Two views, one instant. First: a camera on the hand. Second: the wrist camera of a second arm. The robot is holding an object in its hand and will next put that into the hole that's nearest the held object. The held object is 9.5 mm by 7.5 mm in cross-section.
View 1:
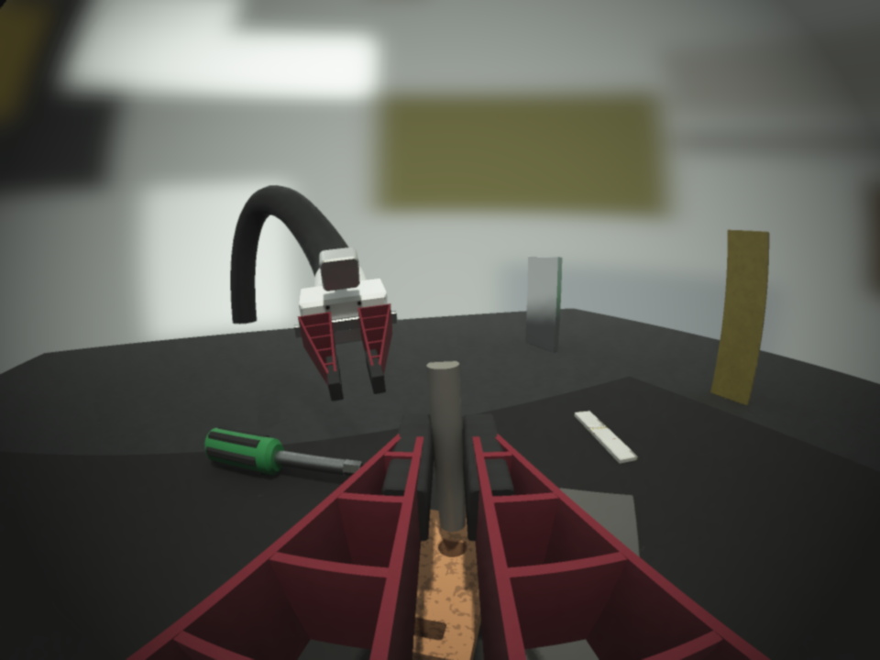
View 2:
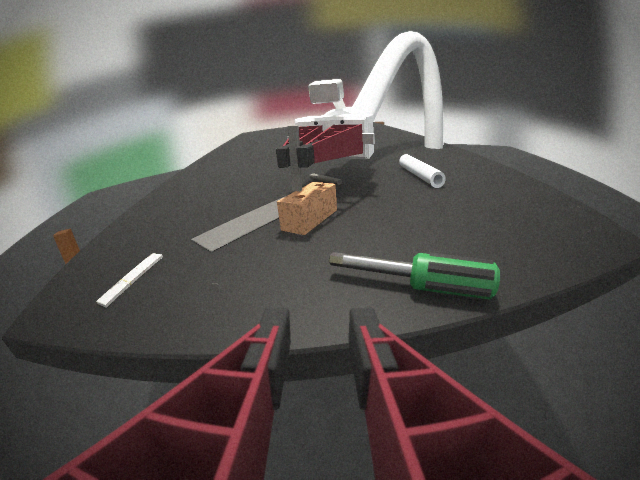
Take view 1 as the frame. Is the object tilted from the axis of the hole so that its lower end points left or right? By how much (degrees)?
Right, 3°
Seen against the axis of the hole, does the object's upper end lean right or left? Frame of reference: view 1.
Left
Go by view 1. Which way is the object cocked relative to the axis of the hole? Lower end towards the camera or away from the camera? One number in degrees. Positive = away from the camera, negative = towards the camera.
-1
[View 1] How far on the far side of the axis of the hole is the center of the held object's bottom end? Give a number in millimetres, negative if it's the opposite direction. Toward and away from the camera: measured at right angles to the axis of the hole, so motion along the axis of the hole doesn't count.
4.7
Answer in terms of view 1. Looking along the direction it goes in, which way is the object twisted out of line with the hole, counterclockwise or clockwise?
It's twisted 12° counterclockwise out of line.
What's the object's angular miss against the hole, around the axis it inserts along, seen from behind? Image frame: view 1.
12 degrees counterclockwise
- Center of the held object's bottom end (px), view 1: [452, 523]
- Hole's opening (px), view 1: [452, 546]
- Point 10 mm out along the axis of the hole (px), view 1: [452, 527]
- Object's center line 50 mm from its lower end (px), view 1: [445, 398]
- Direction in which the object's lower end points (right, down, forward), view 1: [0.05, 0.98, 0.19]
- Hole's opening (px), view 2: [300, 196]
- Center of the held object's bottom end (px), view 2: [297, 190]
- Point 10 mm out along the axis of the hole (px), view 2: [299, 186]
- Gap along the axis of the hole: 7.8 mm
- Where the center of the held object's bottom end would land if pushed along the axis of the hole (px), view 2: [298, 197]
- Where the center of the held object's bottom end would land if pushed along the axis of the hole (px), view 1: [452, 537]
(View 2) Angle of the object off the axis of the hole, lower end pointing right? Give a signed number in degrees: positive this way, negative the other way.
-2
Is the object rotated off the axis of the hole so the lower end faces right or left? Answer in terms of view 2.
Left
